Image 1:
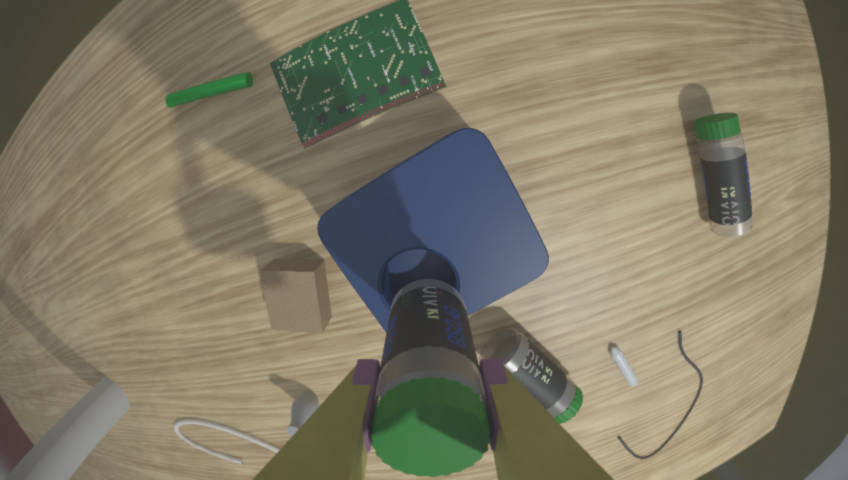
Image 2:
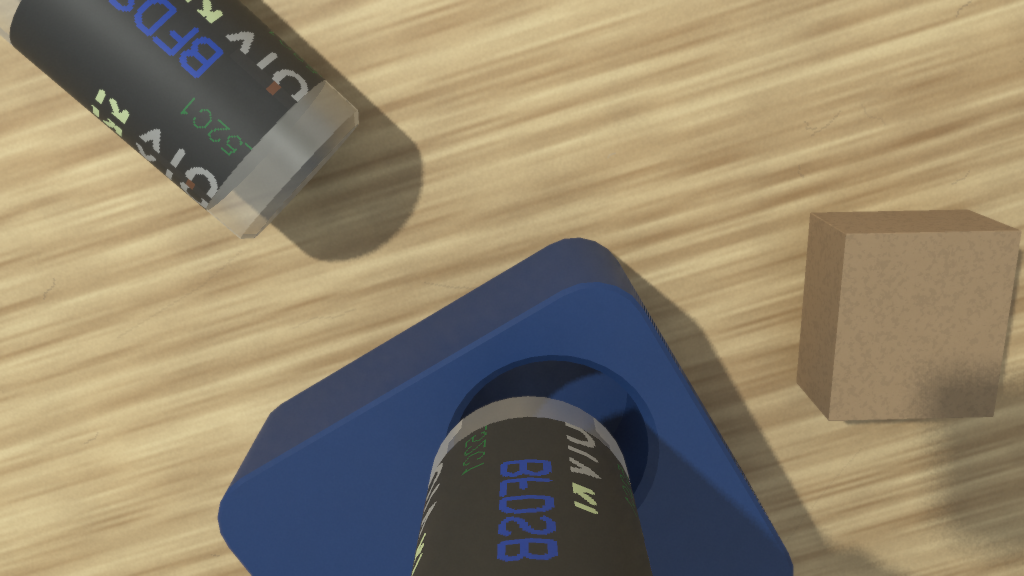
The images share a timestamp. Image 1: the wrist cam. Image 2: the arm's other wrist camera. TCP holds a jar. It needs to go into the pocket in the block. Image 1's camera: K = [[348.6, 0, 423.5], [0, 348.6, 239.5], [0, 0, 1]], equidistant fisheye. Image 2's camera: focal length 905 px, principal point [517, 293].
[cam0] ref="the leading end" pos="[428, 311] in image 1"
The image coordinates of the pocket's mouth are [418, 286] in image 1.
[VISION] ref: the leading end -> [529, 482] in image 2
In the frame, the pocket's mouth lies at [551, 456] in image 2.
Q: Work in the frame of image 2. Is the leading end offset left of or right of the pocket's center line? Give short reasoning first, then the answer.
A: Leading end at [529, 482], pocket at [551, 456]
Gap along the axis ≈ 19.9 mm
Pushed straight in, it lands at [525, 436]
Its miss has a component of 24.3 px left
Scale that way ≈ 4.68 px/mm
Offset = 24.3 / 4.68 = 5.2 mm
Answer: Left

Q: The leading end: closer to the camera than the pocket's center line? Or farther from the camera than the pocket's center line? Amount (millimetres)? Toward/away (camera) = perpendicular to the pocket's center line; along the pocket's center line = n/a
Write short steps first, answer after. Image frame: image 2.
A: Image 2: leading end at [529, 482], pocket at [551, 456]
Image 1: leading end at [428, 311], pocket at [418, 286]
Let g be the gap along the axis, d the offset away from image 2's camera, and s the offset to the right in image 2
s ≈ -5.2 mm
In image 2 it looks 4.4 mm out along the axis: 0.46 g + 0.89 d + 0.03 s = 4.4
In image 1 it looks 11.9 mm out along the axis: 0.42 g - 0.89 d + 0.19 s = 11.9
Solving: g = 19.8 mm, d = -5.1 mm
Answer: Closer, 5.1 mm
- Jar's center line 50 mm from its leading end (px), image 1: [429, 373]
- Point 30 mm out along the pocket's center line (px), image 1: [415, 312]
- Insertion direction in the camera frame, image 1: [0.03, -0.29, 0.96]
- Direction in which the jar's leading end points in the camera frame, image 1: [0.00, -0.29, 0.96]
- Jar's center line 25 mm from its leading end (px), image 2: [530, 556]
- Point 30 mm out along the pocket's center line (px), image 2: [562, 531]
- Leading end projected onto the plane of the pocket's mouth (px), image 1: [428, 294]
